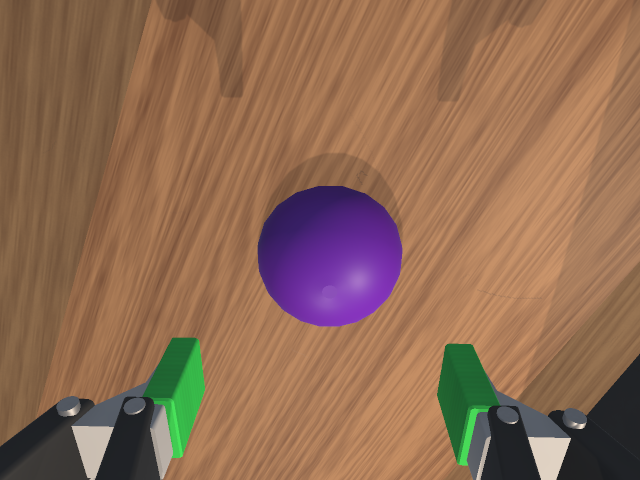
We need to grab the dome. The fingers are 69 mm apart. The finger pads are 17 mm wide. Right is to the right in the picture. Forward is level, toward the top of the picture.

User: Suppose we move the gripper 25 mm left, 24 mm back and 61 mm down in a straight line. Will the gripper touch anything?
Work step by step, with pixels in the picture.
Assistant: Path of the gripper's tip: (321, 367) to (265, 313)
Height above the table: 72 mm to 11 mm
After 52 mm, a finger hits the dome at (364, 305).
Answer: Yes
